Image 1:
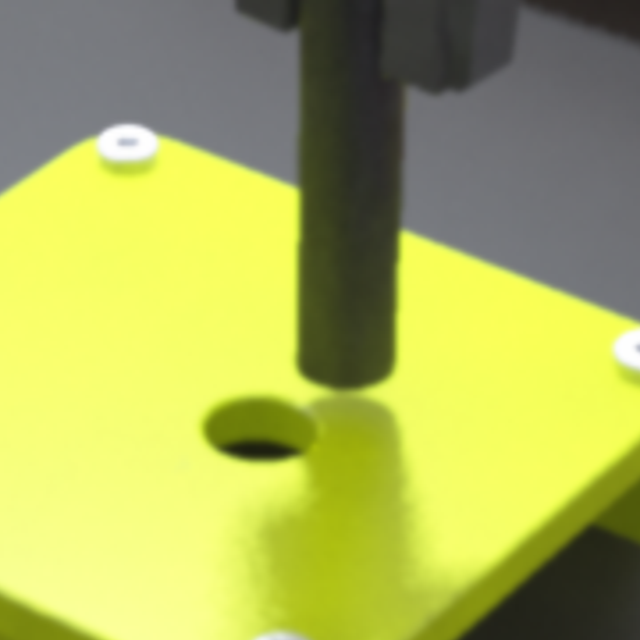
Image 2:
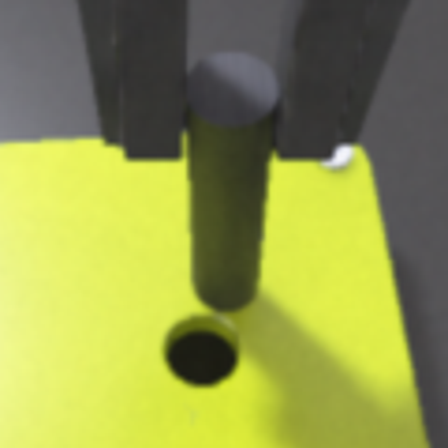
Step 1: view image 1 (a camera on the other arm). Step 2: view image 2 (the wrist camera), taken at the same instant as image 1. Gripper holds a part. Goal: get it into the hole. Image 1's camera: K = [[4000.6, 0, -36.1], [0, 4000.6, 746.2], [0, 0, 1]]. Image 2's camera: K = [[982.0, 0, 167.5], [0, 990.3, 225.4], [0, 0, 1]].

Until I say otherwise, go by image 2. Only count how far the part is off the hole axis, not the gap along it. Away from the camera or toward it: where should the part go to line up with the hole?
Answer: Toward it

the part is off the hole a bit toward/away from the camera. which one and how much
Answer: away, 8 mm

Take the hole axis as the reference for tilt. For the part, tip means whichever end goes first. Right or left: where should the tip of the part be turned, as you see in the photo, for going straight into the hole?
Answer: left

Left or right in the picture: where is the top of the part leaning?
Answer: Left

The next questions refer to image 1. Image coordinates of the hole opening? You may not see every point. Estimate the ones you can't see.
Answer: (260, 428)

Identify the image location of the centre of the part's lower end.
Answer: (345, 364)

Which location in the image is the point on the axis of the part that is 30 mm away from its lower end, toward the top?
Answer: (353, 54)

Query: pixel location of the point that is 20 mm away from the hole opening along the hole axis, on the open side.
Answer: (269, 230)

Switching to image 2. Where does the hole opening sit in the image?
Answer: (202, 349)

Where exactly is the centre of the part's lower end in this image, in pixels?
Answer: (225, 281)

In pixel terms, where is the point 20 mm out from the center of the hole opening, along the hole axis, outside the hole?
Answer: (208, 277)

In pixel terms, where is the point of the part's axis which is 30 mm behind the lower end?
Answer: (229, 147)

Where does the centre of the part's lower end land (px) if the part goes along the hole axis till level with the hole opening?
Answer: (223, 296)

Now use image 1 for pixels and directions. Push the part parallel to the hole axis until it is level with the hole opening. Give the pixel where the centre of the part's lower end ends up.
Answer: (343, 403)

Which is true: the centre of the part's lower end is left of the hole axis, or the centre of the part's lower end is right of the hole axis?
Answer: Right

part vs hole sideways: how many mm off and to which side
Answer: 7 mm, right
